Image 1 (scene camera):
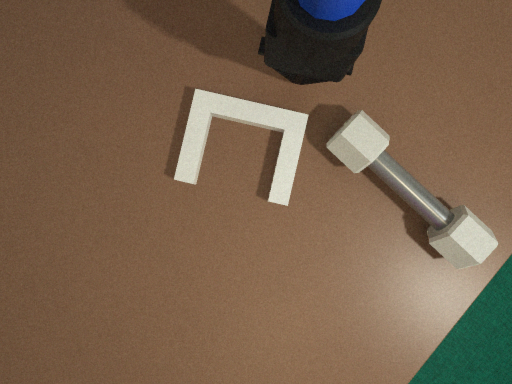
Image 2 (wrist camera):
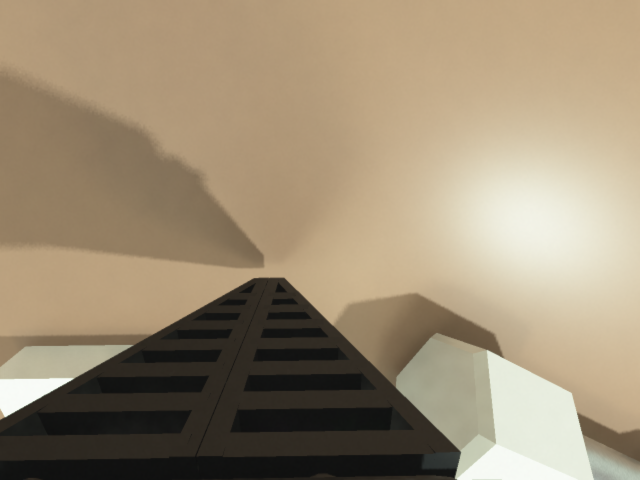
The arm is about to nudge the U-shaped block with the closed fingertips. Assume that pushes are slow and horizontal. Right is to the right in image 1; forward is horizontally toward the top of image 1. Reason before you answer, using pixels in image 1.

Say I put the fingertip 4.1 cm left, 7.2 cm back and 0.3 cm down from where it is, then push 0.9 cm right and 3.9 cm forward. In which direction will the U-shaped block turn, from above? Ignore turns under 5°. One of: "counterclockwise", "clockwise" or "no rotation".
Center of mass: (244, 138)
Path: (259, 147) to (267, 112)
Looking along the push, its line passes 1.9 cm right of the center of mass.
Pushing on the right turns it counterclockwise.
Answer: counterclockwise
